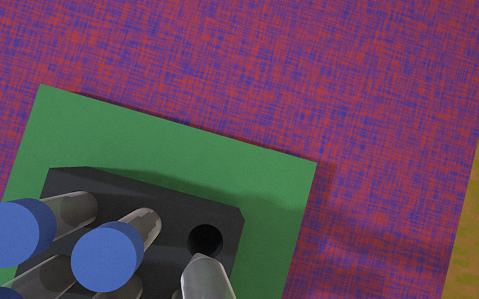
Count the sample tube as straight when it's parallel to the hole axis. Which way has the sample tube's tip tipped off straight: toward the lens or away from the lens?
Toward the lens, by 10°.
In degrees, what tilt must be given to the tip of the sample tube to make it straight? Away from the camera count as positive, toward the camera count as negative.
+10°
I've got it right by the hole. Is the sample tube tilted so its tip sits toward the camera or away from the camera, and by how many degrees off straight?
Tip toward the camera, 10°
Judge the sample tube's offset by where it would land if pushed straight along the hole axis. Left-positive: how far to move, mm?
-2.3 mm
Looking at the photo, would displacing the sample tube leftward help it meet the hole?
No
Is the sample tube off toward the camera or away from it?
away
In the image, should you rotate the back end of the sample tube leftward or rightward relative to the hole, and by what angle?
Leftward, 14°
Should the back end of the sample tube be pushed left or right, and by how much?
Left, 14°
